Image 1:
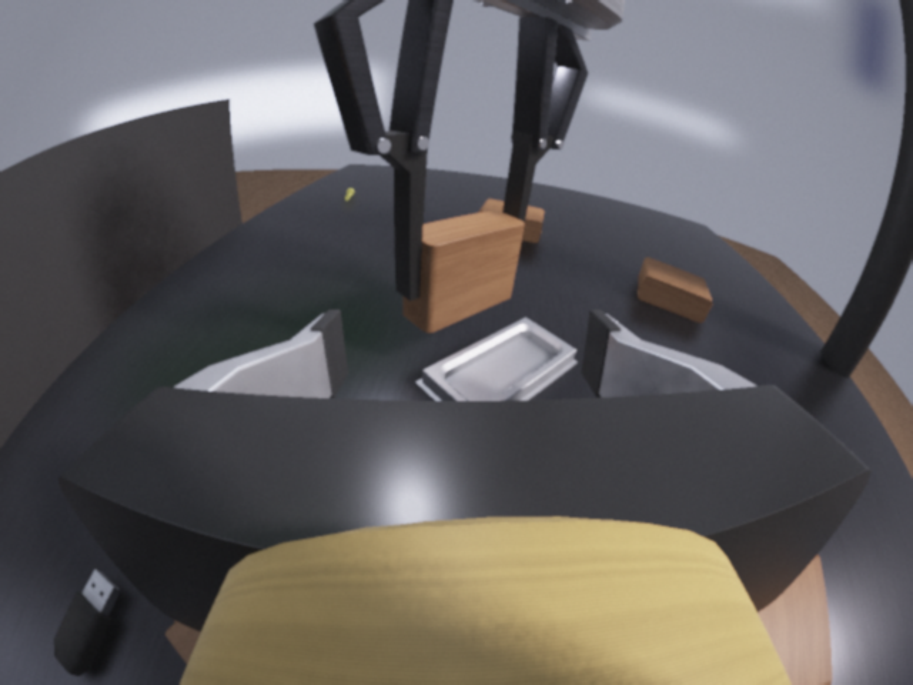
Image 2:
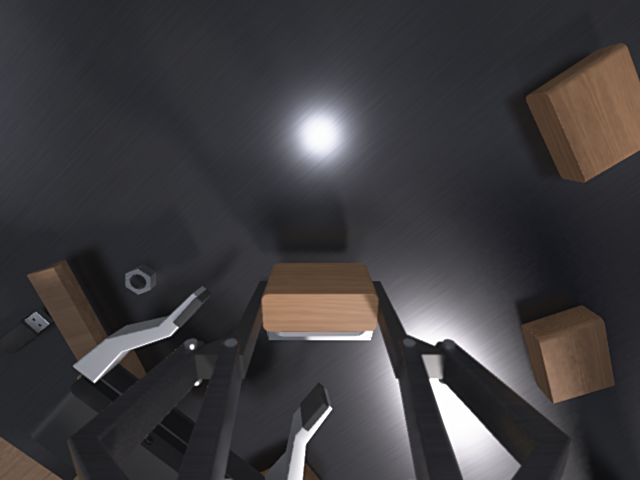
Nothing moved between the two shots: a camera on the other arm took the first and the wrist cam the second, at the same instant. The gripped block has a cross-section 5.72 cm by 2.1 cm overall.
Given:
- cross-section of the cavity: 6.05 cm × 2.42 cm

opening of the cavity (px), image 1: [506, 359]
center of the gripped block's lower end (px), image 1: [459, 304]
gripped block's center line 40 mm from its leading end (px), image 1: [468, 228]
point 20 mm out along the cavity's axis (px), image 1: [514, 324]
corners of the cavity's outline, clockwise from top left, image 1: [439, 371], [527, 324], [563, 348], [478, 404]
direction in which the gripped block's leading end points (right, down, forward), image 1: [-0.09, 0.79, 0.61]
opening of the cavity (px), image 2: [319, 318]
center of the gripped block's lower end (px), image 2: [319, 278]
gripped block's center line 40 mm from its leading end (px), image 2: [319, 311]
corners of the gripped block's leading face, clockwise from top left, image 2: [272, 262], [367, 262], [366, 294], [273, 294]
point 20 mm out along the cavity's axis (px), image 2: [319, 334]
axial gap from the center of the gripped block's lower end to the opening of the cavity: 12 mm
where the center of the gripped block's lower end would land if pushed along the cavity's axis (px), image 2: [319, 271]
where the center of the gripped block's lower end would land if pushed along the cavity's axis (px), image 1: [457, 323]

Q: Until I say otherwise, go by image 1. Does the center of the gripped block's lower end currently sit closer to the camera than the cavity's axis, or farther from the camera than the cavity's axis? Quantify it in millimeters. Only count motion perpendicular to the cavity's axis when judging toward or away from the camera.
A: farther, 22 mm

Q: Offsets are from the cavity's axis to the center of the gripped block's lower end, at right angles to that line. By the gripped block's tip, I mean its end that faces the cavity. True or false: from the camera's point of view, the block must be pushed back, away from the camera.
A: False

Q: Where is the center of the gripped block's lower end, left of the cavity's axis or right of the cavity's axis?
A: left

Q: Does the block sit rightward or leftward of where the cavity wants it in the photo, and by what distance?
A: Leftward, 26 mm
